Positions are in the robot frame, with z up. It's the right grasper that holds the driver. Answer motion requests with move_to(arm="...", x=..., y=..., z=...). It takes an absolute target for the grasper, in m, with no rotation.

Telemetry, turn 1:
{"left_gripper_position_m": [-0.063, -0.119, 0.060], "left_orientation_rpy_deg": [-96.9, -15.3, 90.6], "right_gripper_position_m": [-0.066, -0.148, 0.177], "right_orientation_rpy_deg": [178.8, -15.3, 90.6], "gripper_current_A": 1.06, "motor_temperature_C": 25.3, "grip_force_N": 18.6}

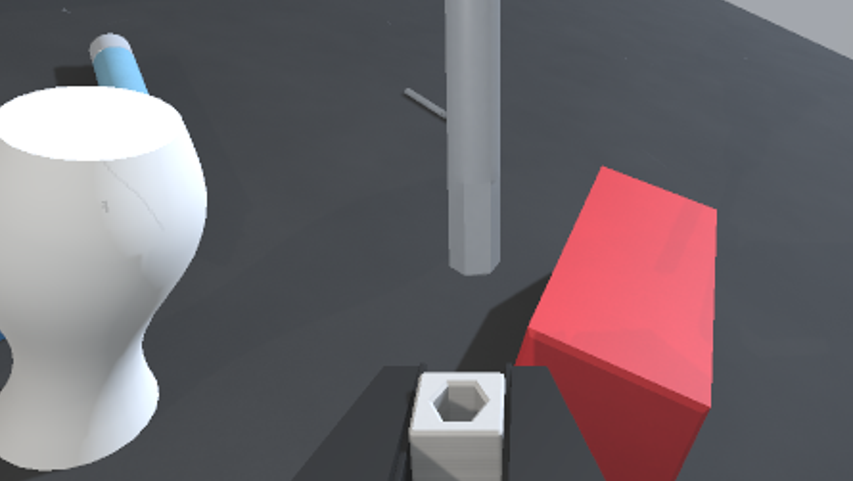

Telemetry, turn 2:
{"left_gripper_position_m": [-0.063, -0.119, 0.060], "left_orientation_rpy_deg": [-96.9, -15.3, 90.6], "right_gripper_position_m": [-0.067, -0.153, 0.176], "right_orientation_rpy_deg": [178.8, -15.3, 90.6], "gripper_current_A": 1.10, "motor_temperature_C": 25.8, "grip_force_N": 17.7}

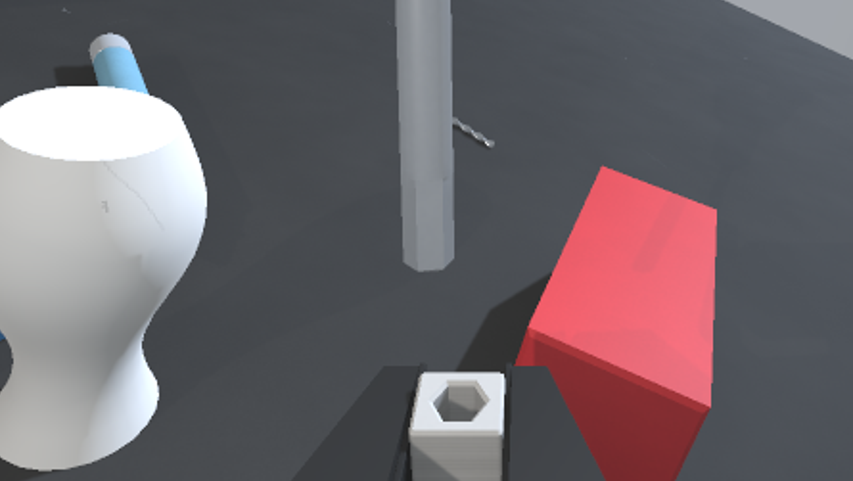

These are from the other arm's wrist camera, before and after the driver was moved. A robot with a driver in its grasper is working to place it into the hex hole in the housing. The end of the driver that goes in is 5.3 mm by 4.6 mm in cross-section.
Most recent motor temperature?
25.8 C

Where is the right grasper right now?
[-0.067, -0.153, 0.176]

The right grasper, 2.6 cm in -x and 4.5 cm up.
move_to(arm="right", x=-0.093, y=-0.153, z=0.221)

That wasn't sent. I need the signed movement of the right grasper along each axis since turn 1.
[-0.001, -0.005, -0.001]
